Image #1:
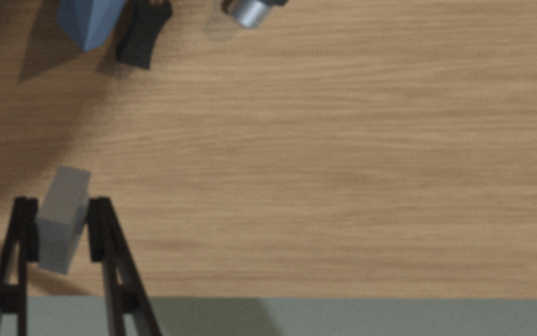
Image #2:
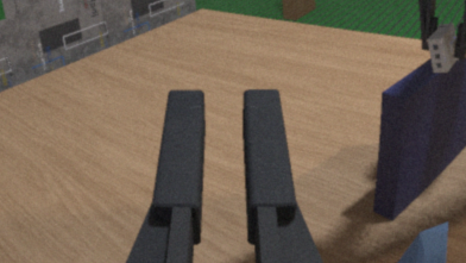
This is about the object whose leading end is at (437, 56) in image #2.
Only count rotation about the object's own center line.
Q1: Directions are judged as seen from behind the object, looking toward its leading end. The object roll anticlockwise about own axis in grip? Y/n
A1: no
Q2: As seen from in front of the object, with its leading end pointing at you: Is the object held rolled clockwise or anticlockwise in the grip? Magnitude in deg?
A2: 19° anticlockwise
